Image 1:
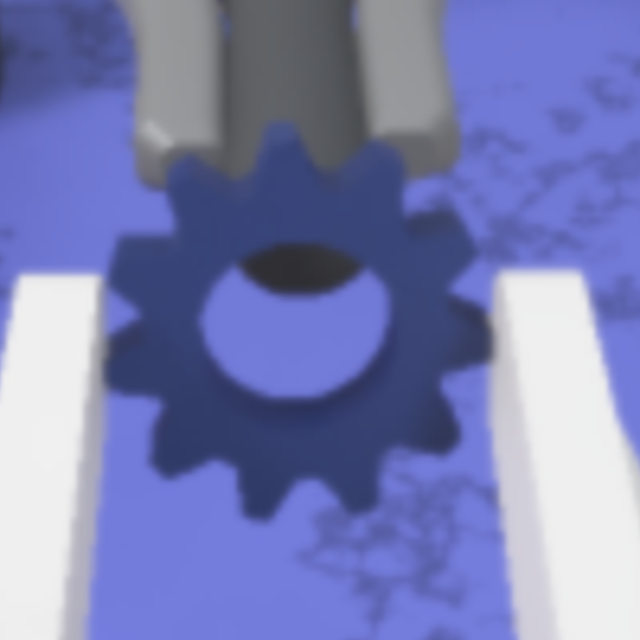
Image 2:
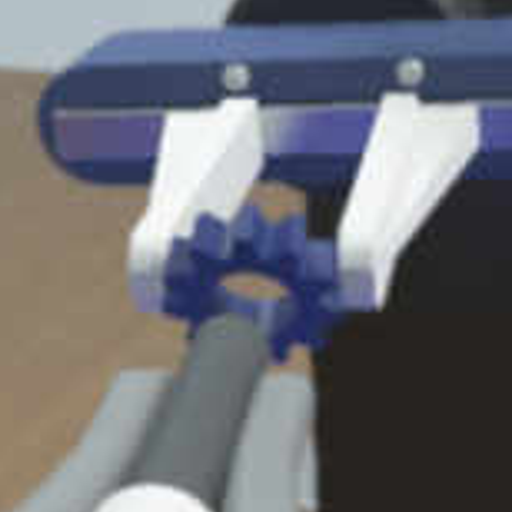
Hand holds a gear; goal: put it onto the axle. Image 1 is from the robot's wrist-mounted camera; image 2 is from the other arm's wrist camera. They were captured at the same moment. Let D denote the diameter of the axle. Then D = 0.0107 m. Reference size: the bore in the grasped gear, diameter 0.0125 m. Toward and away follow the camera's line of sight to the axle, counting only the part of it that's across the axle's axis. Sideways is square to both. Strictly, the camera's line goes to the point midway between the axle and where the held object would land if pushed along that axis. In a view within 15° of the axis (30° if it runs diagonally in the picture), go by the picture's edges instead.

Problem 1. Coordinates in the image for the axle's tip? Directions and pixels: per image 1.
[302, 242]
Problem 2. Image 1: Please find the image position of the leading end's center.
[294, 308]
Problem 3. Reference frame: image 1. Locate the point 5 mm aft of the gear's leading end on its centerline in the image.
[296, 328]
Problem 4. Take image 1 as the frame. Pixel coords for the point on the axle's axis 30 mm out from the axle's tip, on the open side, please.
[318, 520]
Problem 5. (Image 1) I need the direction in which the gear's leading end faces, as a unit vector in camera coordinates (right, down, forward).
[0.04, -0.09, 1.00]
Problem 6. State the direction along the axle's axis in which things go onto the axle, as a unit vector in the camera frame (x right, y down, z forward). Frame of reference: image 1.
[0.04, -0.43, 0.90]
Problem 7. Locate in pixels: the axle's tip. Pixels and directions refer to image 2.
[232, 348]
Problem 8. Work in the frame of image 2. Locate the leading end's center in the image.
[250, 306]
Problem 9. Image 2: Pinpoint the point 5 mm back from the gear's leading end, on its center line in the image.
[254, 280]
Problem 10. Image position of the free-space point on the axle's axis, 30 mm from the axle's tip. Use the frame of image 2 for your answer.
[267, 257]
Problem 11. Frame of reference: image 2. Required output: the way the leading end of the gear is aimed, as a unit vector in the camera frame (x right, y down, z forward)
[-0.02, 0.72, -0.69]
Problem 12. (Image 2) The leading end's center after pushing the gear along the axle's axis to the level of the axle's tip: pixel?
[238, 339]
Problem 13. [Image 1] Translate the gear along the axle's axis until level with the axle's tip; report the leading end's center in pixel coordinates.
[289, 226]
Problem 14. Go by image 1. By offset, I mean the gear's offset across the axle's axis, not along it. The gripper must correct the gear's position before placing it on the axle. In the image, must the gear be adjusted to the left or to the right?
To the right
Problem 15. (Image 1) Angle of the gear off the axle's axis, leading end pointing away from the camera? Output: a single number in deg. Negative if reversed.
20
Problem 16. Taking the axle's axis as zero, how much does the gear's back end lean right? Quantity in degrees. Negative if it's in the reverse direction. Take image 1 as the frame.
1
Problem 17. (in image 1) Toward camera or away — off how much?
1 mm toward the camera.
